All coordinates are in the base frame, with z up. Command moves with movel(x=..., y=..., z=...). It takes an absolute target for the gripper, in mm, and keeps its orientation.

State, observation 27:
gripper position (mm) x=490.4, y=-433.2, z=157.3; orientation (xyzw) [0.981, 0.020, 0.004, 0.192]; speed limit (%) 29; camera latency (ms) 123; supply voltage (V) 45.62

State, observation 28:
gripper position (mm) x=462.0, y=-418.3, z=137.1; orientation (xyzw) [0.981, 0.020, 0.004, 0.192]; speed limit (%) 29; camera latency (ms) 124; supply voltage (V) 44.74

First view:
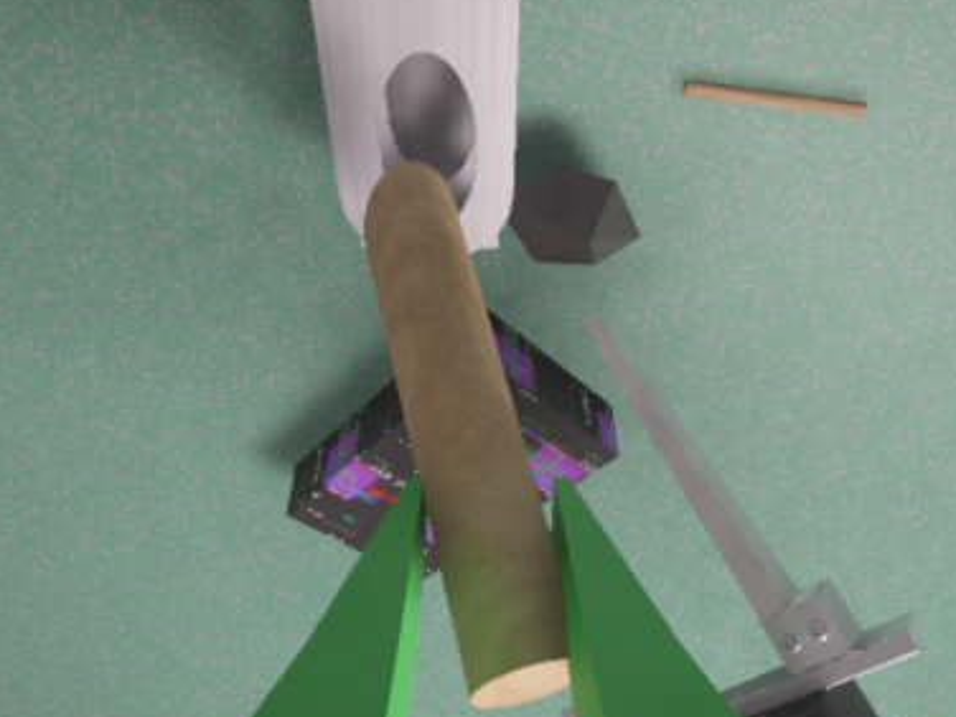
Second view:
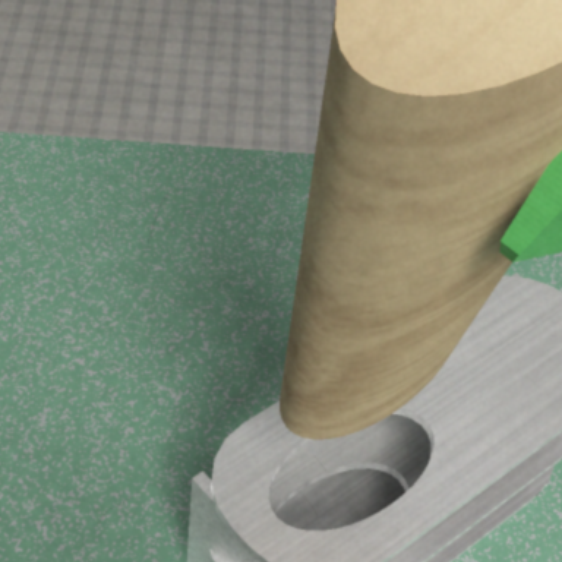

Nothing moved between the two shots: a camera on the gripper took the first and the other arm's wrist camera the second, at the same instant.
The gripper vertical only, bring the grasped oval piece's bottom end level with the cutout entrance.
movel(x=462.0, y=-418.3, z=103.7)
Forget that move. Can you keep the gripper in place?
movel(x=462.0, y=-418.3, z=137.1)
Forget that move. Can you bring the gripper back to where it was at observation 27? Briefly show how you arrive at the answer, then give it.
Now at x=462.0, y=-418.3, z=137.1
Move by x=28.4, y=-14.9, z=20.2
x: 462.0 + 28.4 = 490.4
y: -418.3 - 14.9 = -433.2
z: 137.1 + 20.2 = 157.3
Final answer: movel(x=490.4, y=-433.2, z=157.3)
